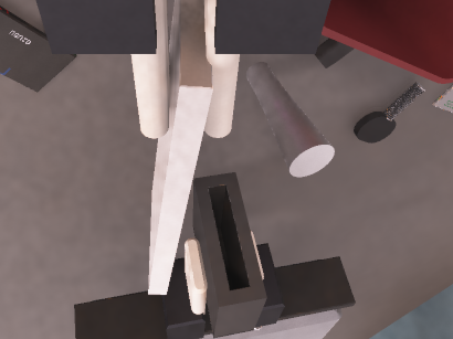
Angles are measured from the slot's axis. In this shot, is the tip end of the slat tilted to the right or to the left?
It's tilted to the left.
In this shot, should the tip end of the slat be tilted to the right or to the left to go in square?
It should be tilted to the right.
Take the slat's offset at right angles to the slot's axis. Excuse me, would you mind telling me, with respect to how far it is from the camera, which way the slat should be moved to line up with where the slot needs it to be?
Farther from the camera
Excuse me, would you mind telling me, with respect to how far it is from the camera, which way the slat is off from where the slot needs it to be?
Too near the camera
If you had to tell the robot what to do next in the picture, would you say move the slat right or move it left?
I'd say move it right.
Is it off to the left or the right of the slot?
left
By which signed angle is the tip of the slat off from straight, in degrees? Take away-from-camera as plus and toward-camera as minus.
-3°
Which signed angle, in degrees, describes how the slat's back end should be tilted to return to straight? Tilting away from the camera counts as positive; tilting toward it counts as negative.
-3°
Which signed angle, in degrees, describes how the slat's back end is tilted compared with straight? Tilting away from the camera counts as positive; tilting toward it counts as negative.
+3°
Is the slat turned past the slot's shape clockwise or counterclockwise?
clockwise
